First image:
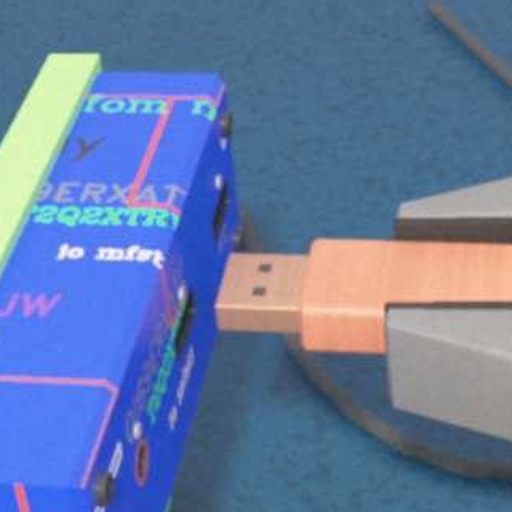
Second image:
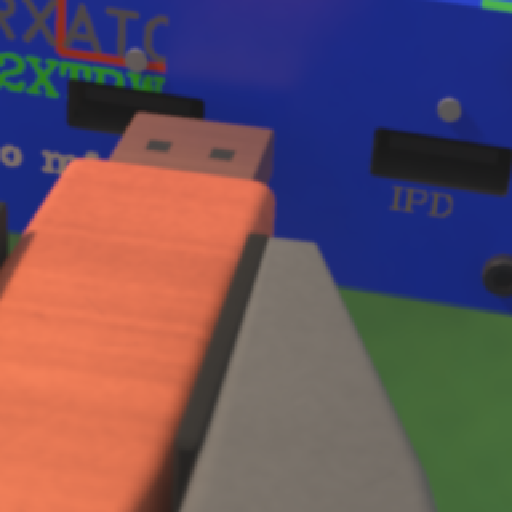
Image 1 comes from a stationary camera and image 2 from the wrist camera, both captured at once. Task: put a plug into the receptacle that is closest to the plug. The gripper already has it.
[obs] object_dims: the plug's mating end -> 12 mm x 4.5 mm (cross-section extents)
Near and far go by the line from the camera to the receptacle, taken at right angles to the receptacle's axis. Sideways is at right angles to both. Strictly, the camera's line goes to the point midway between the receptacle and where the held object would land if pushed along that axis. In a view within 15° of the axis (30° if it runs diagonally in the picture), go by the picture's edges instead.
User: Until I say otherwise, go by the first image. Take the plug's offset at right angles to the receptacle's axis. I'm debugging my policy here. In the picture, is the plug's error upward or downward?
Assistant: Upward
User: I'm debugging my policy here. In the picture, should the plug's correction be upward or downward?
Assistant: Downward
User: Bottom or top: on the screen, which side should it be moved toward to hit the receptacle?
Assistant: bottom
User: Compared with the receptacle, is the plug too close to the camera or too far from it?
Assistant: Too far
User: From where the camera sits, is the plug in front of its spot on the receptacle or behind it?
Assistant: behind
